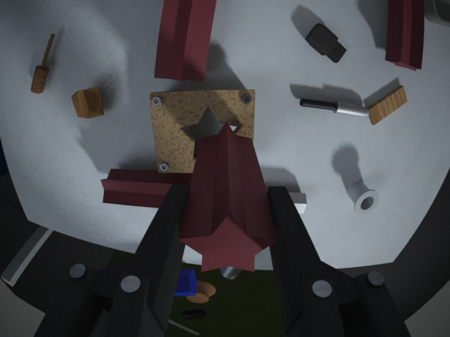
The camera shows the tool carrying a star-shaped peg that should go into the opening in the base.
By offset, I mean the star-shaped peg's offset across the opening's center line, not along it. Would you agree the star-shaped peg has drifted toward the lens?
No
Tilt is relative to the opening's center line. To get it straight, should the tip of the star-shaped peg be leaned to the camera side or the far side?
Lean it 2.8° to the far side.
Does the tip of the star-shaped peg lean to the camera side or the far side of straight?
It leans to the camera side, by 2.8°.
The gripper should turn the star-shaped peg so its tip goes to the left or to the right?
So the tip goes to the right.
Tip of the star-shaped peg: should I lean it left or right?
Right.
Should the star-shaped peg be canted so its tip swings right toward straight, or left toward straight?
Right
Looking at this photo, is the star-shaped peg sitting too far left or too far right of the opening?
It's sitting too far right.
